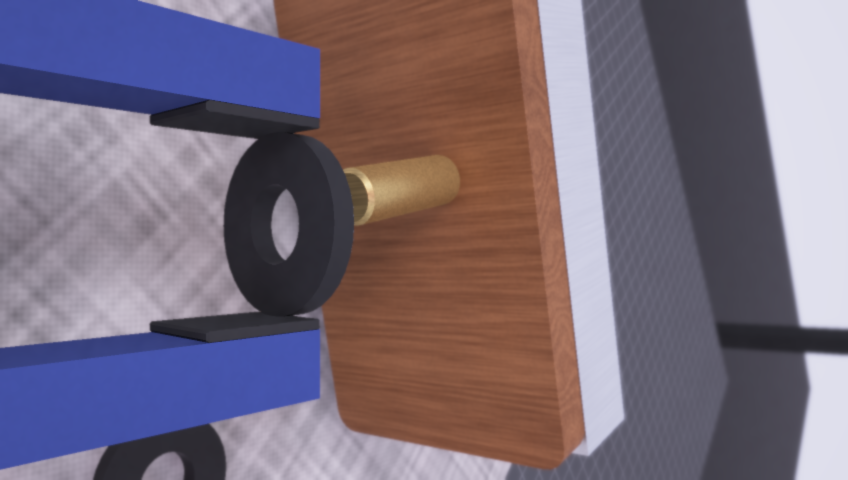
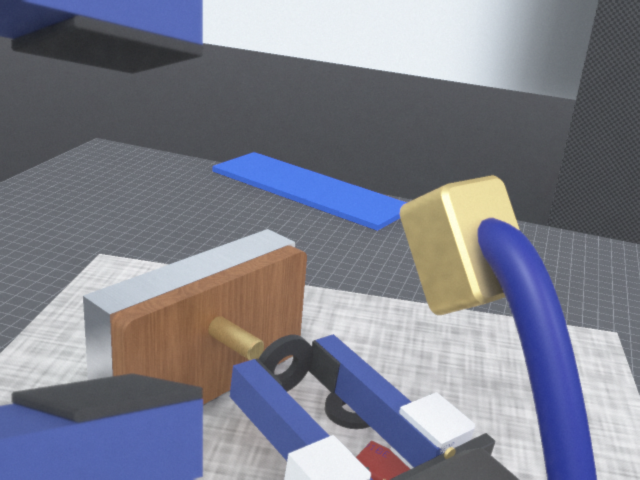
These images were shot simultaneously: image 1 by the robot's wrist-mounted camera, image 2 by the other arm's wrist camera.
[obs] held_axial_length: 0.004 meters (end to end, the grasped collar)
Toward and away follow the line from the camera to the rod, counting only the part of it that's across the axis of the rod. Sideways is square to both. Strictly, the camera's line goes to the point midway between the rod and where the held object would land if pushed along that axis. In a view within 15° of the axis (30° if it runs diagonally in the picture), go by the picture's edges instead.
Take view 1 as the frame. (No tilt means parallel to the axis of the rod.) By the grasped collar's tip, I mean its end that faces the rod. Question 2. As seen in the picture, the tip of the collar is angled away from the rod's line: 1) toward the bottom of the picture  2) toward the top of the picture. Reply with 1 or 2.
1

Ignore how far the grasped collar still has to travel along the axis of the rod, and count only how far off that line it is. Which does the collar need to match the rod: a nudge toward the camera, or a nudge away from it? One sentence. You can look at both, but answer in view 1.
It needs a nudge toward the camera.

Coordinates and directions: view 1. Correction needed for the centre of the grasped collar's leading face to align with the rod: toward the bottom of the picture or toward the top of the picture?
Up

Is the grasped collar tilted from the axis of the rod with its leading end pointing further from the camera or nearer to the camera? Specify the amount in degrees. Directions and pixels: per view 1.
3° nearer

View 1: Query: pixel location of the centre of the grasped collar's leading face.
[294, 224]

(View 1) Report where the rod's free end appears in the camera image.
[349, 197]

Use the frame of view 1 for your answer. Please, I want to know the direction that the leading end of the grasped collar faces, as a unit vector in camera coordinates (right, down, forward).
[0.67, 0.00, 0.75]

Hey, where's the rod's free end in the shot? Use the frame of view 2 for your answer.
[256, 350]

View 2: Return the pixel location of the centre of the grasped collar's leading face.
[281, 362]

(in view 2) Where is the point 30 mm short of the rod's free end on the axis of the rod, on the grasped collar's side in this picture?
[305, 380]

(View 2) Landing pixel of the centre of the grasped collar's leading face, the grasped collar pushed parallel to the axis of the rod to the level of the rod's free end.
[261, 350]

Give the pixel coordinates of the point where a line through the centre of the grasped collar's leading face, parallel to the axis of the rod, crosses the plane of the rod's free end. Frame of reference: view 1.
[348, 212]
